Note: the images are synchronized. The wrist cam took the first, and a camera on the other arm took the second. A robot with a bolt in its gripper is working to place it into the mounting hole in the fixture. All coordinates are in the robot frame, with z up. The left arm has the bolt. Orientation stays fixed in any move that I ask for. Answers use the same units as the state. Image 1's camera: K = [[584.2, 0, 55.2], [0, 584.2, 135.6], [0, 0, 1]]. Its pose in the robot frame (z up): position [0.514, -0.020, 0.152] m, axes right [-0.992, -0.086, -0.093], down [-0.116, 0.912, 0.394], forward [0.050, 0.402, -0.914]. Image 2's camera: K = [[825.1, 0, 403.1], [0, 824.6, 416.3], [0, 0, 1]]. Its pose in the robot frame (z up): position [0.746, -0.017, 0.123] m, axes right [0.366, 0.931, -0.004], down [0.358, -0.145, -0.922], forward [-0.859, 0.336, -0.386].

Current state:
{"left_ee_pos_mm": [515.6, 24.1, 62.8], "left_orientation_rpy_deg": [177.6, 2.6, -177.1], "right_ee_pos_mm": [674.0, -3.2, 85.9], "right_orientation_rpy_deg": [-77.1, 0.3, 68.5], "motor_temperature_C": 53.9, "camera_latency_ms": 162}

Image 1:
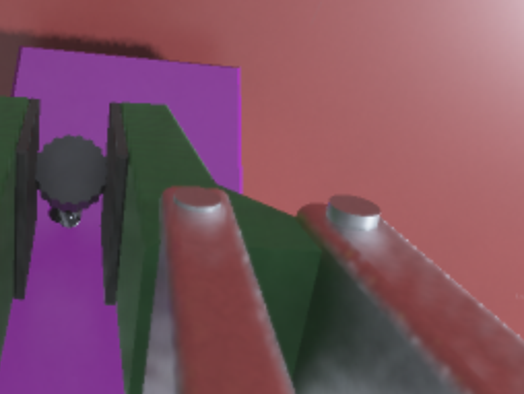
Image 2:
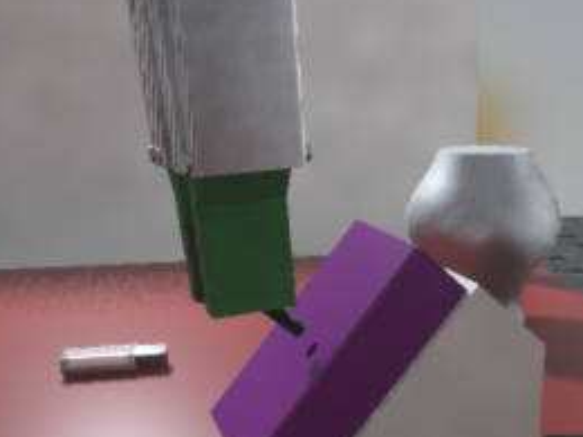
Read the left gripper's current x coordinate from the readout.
515.6
